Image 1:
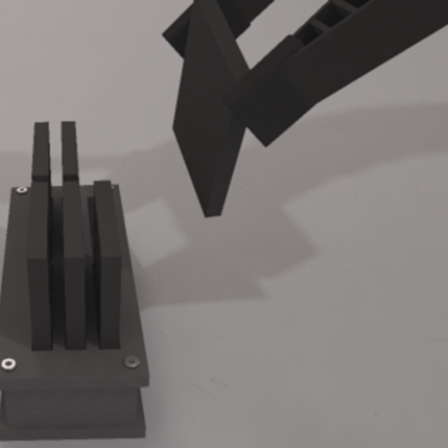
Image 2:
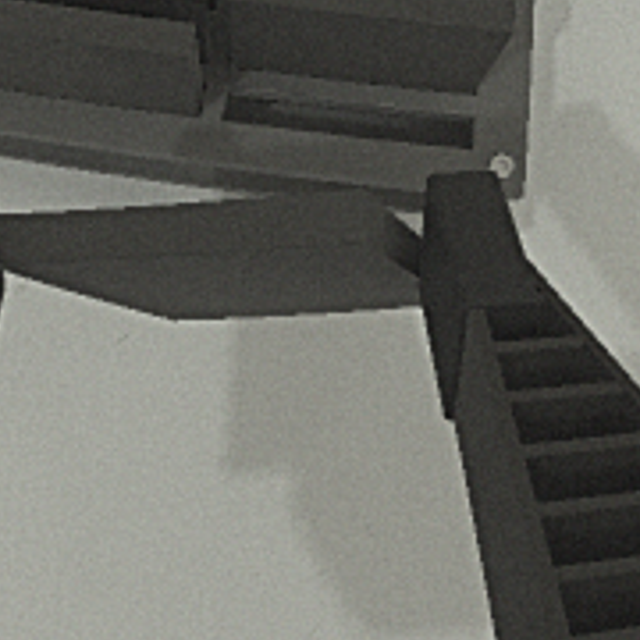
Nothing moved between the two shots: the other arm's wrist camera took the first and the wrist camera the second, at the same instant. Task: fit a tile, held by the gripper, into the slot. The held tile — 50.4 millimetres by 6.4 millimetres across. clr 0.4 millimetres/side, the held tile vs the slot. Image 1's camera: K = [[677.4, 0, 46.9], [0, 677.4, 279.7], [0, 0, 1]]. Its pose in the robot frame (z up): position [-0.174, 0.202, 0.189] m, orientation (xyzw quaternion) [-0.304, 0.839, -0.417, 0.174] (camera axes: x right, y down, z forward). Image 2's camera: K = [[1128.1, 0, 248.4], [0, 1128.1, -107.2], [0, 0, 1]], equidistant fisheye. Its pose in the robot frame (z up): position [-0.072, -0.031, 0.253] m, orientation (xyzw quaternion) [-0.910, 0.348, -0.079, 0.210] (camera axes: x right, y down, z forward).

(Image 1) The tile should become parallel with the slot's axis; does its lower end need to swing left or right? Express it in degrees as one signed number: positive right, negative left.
3
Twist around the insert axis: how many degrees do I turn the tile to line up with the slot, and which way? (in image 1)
8°, clockwise
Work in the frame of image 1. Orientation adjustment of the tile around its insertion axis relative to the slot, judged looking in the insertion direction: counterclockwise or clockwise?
clockwise
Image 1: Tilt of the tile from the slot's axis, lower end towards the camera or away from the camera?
Away
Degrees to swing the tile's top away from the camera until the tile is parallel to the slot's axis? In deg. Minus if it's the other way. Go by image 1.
19
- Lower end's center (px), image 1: (195, 170)
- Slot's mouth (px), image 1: (97, 224)
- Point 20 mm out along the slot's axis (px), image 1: (97, 184)
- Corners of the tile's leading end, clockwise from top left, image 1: (172, 128), (186, 126), (220, 216), (204, 218)
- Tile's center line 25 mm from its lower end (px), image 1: (205, 124)
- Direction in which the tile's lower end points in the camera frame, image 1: [0.03, 0.56, 0.83]
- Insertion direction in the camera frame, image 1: [0.04, 0.81, 0.59]
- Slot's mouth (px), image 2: (349, 118)
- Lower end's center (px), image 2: (310, 296)
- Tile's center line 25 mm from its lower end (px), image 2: (262, 276)
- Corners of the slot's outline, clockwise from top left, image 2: (226, 86), (474, 115), (472, 149), (221, 120)
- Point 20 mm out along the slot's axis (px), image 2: (358, 91)
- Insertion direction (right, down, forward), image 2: [0.00, 0.44, 0.90]
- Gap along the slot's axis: 27.7 mm
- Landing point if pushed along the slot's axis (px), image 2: (303, 309)
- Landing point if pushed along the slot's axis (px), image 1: (189, 227)
